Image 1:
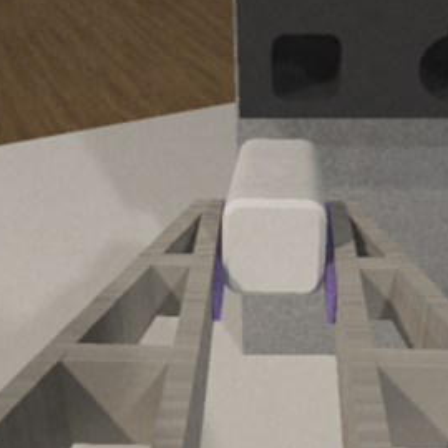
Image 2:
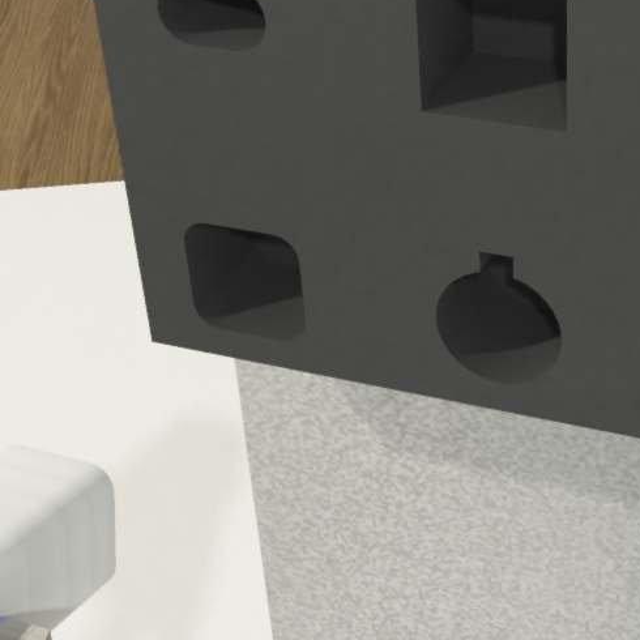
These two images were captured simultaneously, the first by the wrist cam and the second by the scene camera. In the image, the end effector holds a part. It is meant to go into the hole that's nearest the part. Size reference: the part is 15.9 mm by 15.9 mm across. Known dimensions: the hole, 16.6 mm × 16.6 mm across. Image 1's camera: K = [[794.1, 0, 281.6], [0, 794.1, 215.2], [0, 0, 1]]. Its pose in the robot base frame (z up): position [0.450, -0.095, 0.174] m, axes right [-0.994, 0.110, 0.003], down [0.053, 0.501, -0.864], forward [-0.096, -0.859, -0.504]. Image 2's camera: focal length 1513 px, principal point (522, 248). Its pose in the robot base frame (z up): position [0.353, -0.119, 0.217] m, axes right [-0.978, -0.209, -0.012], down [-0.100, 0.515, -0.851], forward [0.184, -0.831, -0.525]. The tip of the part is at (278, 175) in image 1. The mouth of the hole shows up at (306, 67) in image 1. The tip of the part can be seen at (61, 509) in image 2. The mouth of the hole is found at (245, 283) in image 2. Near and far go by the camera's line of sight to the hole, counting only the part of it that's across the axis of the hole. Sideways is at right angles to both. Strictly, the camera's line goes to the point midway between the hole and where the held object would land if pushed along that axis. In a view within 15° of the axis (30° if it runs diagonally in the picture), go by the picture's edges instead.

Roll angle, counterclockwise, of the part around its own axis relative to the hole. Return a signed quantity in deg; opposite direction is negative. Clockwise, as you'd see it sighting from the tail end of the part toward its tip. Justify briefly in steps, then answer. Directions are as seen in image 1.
Across its tip, its midline runs from (245, 175) to (311, 176)
Matched to the hole, that would run from (245, 175) to (312, 176)
So it's rolled about 1° clockwise
Answer: -1
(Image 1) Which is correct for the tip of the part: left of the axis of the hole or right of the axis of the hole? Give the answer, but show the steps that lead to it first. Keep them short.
Tip at (278, 175), hole at (306, 67)
Gap along the axis ≈ 36.2 mm
Pushed straight in, it lands at (279, 108)
Its miss has a component of 28.0 px left
Scale that way ≈ 4.13 px/mm
Offset = 28.0 / 4.13 = 6.8 mm
Answer: Left
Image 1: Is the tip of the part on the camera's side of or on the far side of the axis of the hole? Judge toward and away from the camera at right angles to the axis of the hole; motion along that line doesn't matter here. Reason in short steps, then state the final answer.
Image 1: tip at (278, 175), hole at (306, 67)
Image 2: tip at (61, 509), hole at (245, 283)
Let g be the gap along the axis, d the offset away from image 1's camera, and s the offset to the right in image 1
s ≈ -6.8 mm
In image 1 it looks 21.4 mm out along the axis: 0.34 g + 0.94 d + 0.05 s = 21.4
In image 2 it looks 33.7 mm out along the axis: 0.69 g + 0.54 d - 0.48 s = 33.7
Solving: g = 36.3 mm, d = 10.0 mm
Answer: Far side
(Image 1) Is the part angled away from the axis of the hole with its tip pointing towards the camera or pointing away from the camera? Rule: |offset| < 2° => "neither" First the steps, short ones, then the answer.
If it were straight, the part would be seen about 27° from end-on
It's seen about 15° from end-on
Its tail end leans 27 - 15 = 12° towards the camera, so its tip points away from the camera
Answer: Away
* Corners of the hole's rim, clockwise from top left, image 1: (271, 33), (342, 33), (339, 100), (271, 100)
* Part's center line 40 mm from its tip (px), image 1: (274, 241)
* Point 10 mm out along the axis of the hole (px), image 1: (307, 82)
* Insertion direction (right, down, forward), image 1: [0.00, -0.50, 0.86]
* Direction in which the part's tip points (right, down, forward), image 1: [0.01, -0.31, 0.95]
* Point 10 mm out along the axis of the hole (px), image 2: (208, 324)
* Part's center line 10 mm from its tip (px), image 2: (7, 551)
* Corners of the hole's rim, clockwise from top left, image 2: (180, 219), (296, 238), (308, 345), (196, 324)
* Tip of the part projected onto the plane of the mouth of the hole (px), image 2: (211, 339)
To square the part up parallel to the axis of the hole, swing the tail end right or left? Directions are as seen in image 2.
Right
